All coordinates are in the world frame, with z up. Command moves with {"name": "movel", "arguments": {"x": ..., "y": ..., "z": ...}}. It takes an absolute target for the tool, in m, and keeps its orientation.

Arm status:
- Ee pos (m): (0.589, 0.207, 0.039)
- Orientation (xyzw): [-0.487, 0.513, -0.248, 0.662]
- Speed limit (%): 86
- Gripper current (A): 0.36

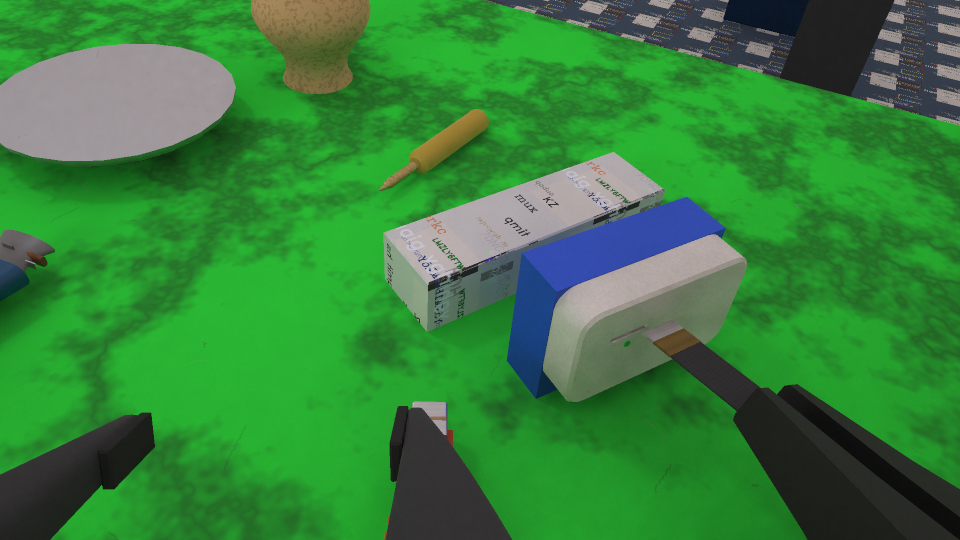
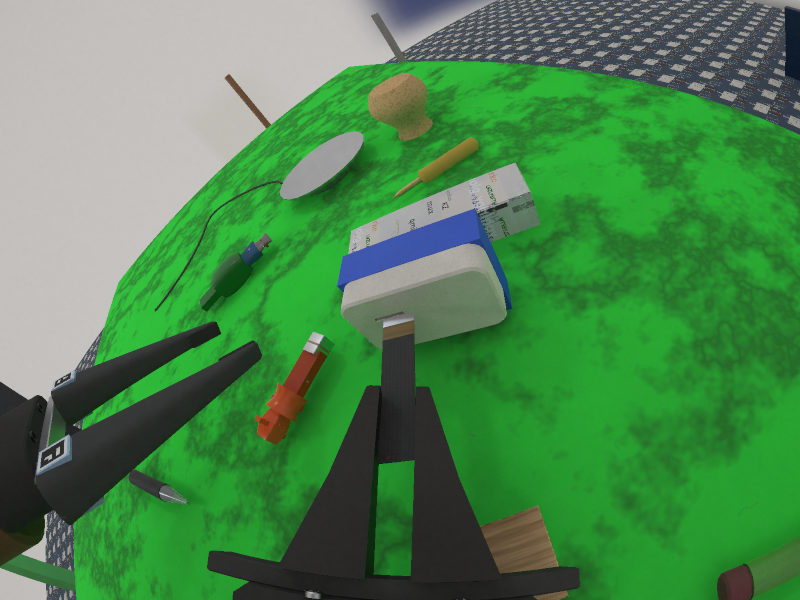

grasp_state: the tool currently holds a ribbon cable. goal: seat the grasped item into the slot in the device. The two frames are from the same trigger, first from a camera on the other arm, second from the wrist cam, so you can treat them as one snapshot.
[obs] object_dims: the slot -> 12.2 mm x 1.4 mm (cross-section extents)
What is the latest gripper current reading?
0.36 A
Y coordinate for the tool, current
0.207 m
